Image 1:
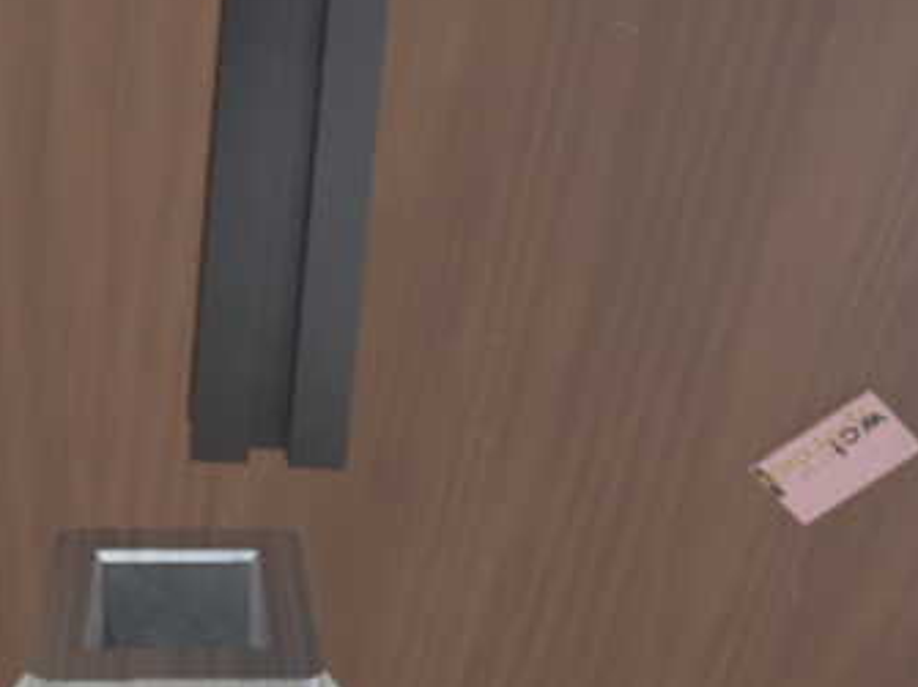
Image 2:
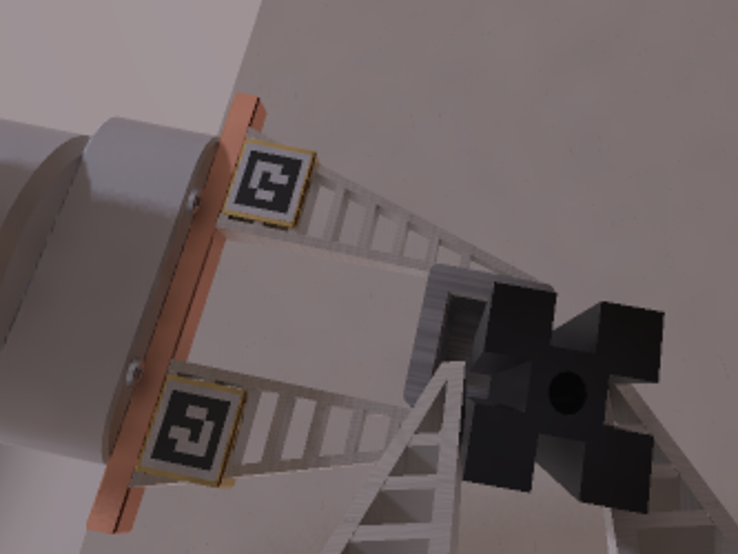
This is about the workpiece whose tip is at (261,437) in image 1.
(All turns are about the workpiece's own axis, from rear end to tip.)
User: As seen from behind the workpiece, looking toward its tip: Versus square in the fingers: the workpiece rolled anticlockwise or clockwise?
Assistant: clockwise
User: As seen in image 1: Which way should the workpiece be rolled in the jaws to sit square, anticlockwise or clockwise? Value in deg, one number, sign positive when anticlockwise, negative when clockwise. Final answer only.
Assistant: 11
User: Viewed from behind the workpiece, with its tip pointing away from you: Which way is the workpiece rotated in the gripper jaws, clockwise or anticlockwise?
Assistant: clockwise
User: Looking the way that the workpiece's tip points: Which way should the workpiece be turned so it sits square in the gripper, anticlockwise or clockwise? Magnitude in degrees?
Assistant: anticlockwise, 11°
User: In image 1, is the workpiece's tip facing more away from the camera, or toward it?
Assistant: away
